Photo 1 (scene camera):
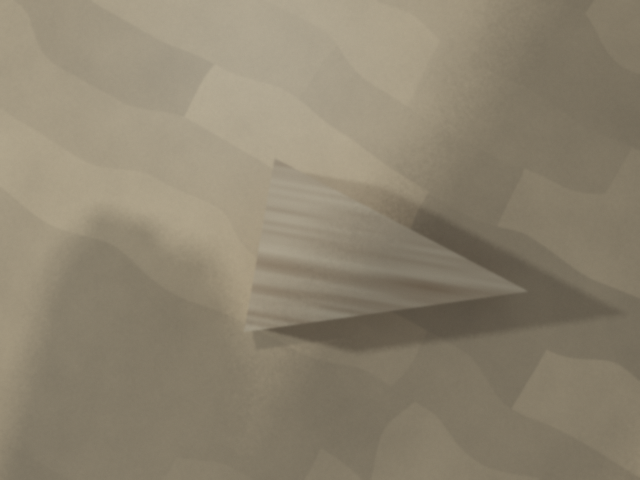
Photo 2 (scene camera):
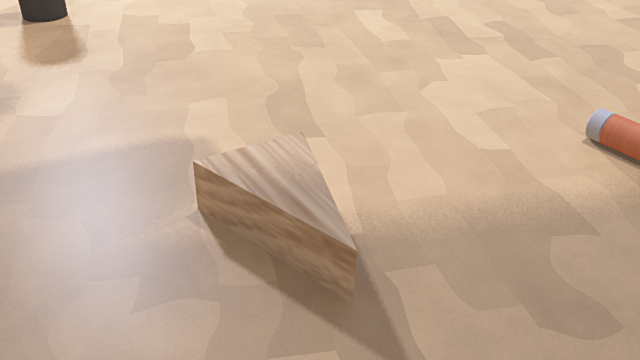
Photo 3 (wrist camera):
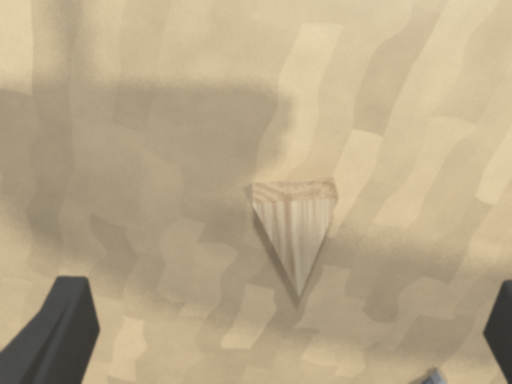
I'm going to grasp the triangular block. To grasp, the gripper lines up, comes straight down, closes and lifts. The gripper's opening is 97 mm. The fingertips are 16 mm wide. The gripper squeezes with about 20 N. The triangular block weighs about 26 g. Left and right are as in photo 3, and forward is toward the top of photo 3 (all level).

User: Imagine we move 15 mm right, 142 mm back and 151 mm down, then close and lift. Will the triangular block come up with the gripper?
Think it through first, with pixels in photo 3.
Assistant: Open fingertips: (219, 289) and (363, 291)
Their height above the table: 15 mm
Way in: clear.
The fingers overlap it by 8 mm from their tips.
Width at the pads: 4 mm
Once gripped, the pads press on it about 20° from head-on.
Weight: about 26 g
Center of mass: (295, 224), 47 mm horizontally from the middle of where it's gripped
The pads can hold that.
Answer: Yes
